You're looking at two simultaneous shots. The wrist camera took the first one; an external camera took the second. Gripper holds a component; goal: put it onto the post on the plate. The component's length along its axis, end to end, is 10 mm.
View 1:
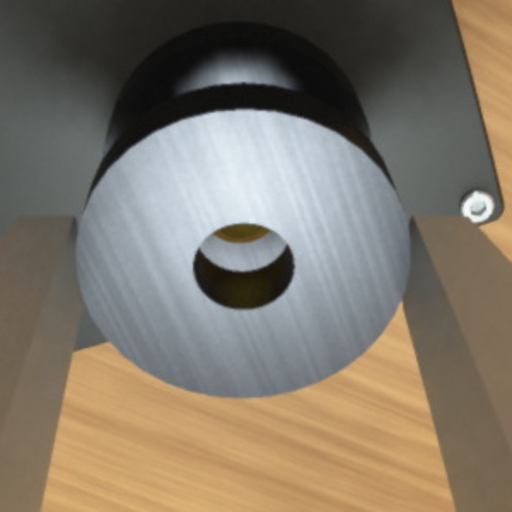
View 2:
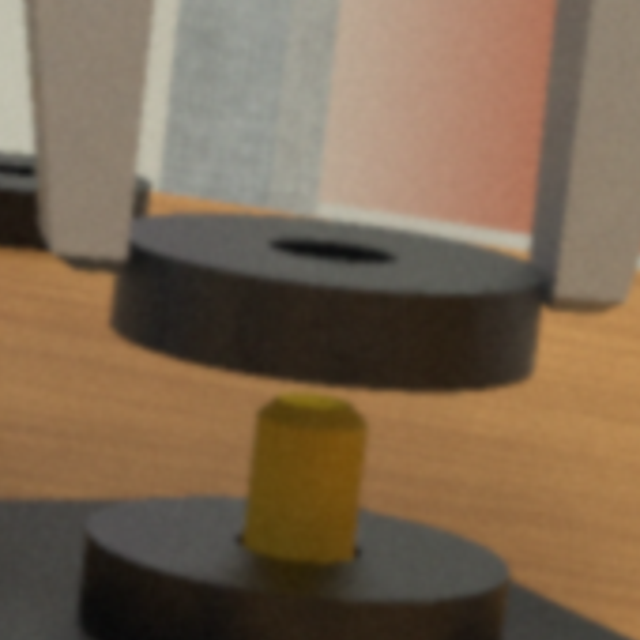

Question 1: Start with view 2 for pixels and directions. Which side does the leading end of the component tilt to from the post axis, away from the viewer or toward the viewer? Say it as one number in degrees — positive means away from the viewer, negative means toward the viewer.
0.1
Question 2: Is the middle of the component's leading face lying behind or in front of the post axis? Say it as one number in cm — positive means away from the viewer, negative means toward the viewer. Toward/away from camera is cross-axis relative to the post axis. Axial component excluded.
0.06
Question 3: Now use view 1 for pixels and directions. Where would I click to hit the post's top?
x=240, y=215
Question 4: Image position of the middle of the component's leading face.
x=242, y=230
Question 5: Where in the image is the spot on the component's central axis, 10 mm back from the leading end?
x=243, y=266
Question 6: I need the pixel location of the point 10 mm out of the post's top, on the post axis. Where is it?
x=241, y=248
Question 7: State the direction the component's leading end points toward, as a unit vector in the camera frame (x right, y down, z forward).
[-0.01, -0.46, 0.89]
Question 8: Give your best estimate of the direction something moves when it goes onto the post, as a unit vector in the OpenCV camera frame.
[-0.01, -0.45, 0.89]
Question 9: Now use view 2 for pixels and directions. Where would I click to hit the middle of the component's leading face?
x=321, y=347
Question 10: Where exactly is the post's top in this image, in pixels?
x=314, y=400
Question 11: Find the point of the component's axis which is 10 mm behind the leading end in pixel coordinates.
x=332, y=254
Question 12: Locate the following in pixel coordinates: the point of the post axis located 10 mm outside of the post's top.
x=324, y=308
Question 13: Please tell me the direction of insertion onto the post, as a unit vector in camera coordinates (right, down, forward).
[-0.11, 0.99, 0.13]
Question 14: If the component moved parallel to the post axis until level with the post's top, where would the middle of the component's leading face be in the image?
x=315, y=399
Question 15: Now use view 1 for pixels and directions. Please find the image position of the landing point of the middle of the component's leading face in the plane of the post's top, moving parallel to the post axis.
x=241, y=212
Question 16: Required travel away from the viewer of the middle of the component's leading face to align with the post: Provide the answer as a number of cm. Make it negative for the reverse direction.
0.06
